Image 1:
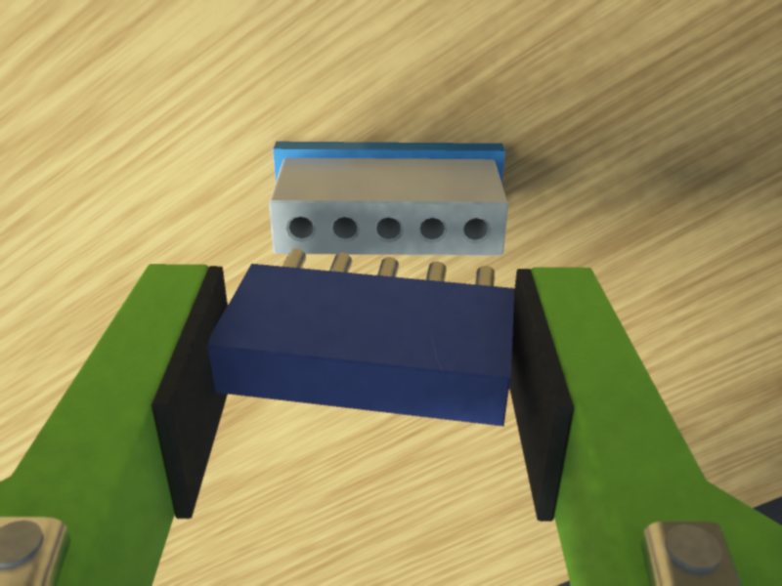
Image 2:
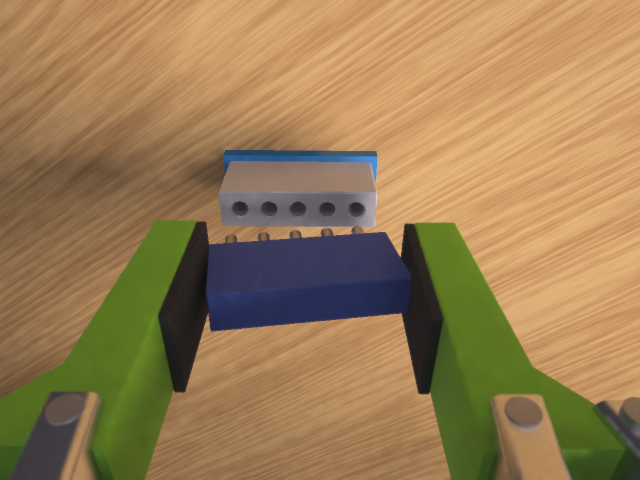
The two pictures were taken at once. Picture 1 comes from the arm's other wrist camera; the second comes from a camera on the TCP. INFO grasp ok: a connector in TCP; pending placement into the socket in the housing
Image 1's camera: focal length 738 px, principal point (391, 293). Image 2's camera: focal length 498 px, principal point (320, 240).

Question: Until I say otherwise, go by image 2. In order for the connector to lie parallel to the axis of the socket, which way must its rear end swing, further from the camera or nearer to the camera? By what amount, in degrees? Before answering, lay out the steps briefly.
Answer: Leading end at (295, 235)
30 mm back along its center line: (312, 304)
If it were straight, that would be at (288, 313)
The difference has a component of 8.9 px nearer to the camera
At about 3.83 px/mm, that's 8.9 / 3.83 = 2.3 mm
Its rear end leans asin(2.3 / 30) = 4° that way, so its leading end points further from the camera
Final answer: Further, 4°
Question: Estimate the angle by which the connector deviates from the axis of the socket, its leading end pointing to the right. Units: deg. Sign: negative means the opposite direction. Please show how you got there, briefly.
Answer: Leading end at (295, 235)
30 mm back along its center line: (312, 304)
If it were straight, that would be at (288, 313)
The difference has a component of 22.4 px to the right
At about 4.96 px/mm, that's 22.4 / 4.96 = 4.5 mm
Its rear end leans asin(4.5 / 30) = 9° that way, so its leading end points to the left
Final answer: -9
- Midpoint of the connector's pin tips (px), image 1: (389, 264)
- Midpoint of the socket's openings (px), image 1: (388, 229)
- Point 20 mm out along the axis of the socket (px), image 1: (388, 287)
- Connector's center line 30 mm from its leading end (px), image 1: (354, 386)
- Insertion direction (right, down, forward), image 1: [0.00, -0.53, 0.85]
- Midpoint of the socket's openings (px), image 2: (298, 210)
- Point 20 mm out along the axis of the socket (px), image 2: (295, 250)
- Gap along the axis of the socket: 13.0 mm
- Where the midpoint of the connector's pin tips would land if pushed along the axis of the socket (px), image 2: (297, 210)
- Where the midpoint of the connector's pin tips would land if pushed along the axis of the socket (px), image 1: (390, 229)
